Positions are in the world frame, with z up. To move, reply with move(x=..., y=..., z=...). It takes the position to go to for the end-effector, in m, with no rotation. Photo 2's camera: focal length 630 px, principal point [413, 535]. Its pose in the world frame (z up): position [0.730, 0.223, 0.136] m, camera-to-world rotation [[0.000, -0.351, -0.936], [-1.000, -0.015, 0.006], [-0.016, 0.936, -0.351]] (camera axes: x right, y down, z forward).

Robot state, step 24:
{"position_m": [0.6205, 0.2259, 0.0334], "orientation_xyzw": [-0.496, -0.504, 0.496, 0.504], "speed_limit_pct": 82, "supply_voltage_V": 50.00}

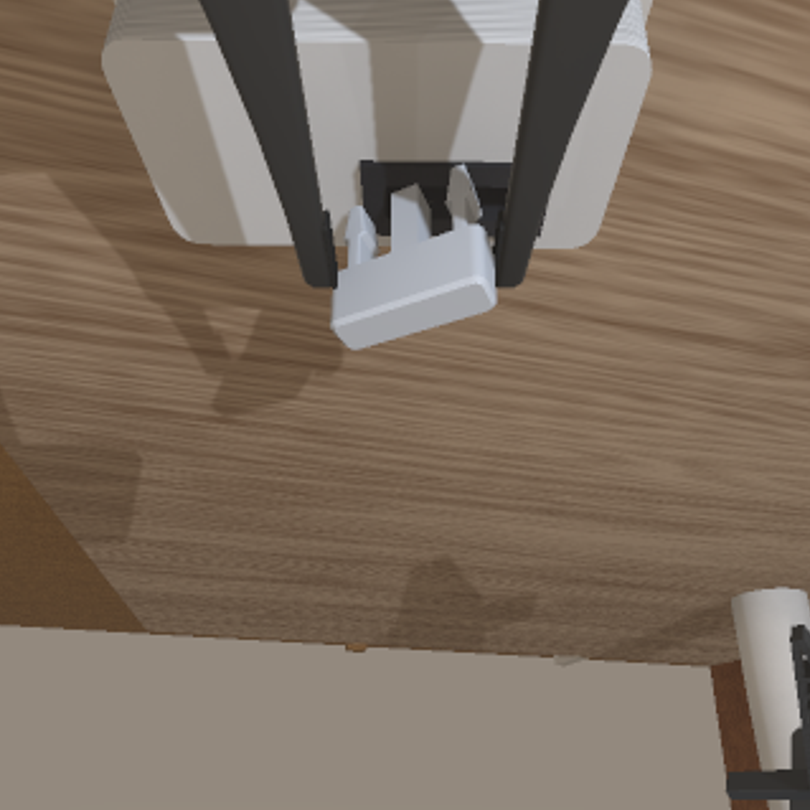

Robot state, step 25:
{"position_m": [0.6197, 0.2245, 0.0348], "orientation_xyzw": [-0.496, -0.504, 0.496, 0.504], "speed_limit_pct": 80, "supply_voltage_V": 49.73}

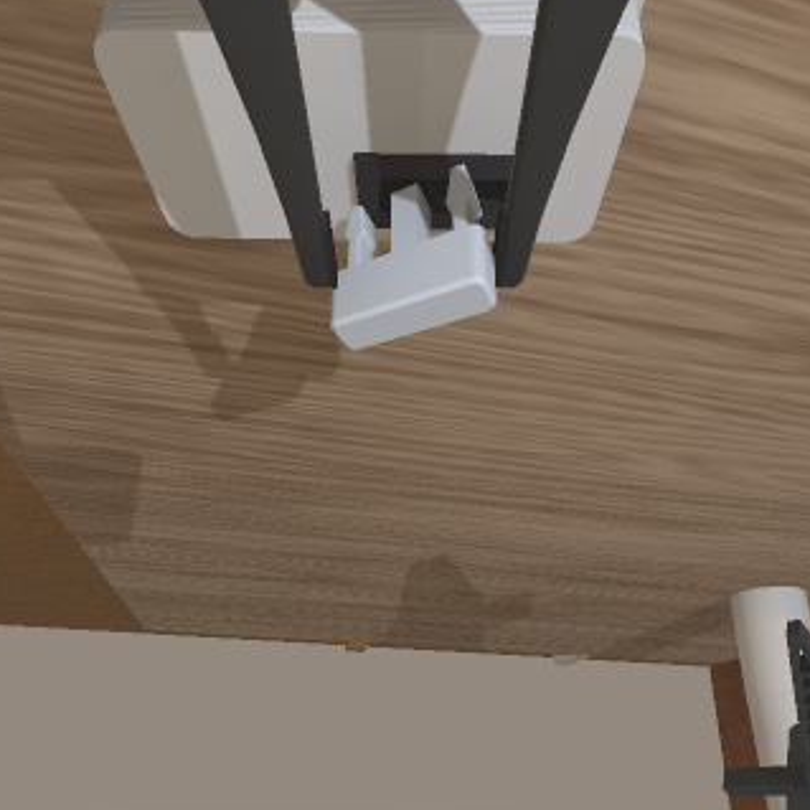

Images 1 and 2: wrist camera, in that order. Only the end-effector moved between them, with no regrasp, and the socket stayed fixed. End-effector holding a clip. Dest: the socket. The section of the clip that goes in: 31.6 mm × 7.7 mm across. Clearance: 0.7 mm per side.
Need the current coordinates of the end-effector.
[0.6197, 0.2245, 0.0348]
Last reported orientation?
[-0.496, -0.504, 0.496, 0.504]
